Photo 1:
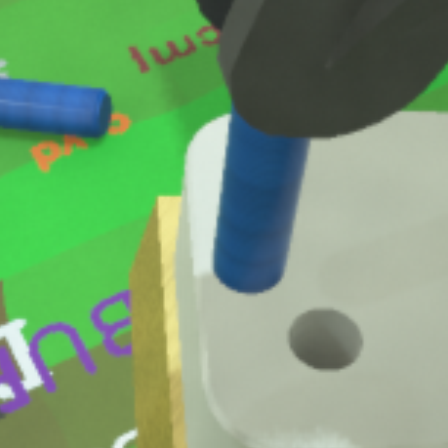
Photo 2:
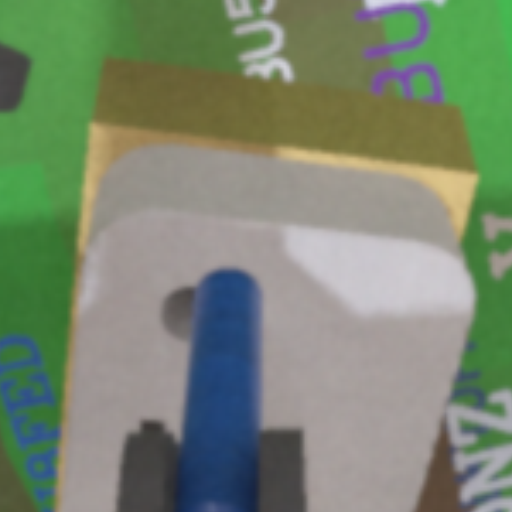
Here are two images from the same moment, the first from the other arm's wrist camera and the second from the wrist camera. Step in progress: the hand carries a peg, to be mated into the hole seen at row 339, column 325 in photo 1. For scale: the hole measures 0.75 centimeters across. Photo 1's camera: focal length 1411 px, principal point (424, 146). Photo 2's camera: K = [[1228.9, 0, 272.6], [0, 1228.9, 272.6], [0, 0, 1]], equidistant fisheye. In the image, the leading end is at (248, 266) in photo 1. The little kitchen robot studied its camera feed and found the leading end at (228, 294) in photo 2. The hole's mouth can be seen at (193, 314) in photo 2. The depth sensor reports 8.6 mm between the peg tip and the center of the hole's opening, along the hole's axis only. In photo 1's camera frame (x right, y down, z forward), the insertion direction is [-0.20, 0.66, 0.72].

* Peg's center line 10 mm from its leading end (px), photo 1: (258, 203)
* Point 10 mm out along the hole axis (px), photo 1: (341, 279)
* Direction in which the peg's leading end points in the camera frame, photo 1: [-0.19, 0.63, 0.75]
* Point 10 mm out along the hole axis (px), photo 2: (192, 366)
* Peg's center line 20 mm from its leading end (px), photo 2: (222, 407)
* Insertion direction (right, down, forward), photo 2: [-0.05, -0.51, 0.86]
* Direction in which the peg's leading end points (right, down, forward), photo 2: [0.00, -0.48, 0.88]
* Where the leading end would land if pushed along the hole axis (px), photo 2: (227, 252)
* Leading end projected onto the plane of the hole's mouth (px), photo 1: (238, 319)
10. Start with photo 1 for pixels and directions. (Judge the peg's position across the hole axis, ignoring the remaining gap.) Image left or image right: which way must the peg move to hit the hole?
Image right
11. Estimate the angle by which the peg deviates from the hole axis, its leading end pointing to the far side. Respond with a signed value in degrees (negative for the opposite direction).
2.8
